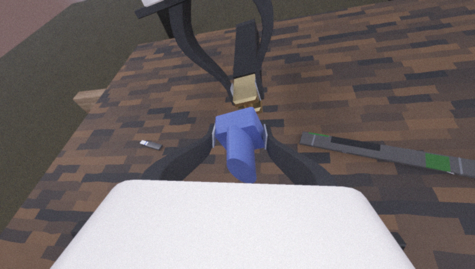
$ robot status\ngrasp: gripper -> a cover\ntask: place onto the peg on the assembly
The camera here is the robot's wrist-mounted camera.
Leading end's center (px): (240, 123)
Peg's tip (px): (248, 108)
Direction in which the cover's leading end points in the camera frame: [-0.02, -0.81, 0.59]
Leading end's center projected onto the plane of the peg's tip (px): (241, 99)

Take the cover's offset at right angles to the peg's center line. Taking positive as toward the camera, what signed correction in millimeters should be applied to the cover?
-11 mm

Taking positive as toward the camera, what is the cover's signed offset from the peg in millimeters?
+11 mm

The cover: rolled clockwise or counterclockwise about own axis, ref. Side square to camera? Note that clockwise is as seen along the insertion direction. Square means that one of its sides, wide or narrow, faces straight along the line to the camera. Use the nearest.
Counterclockwise

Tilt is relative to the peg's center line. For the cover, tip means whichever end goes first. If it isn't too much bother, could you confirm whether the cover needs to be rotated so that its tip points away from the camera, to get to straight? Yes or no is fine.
Yes

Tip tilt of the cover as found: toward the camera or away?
As found, the tip is tilted 3° toward the camera.

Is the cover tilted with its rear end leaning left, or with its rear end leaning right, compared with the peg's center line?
Right

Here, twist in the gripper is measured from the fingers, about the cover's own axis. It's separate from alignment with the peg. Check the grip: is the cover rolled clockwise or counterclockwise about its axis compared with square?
Counterclockwise
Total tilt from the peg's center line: 4°
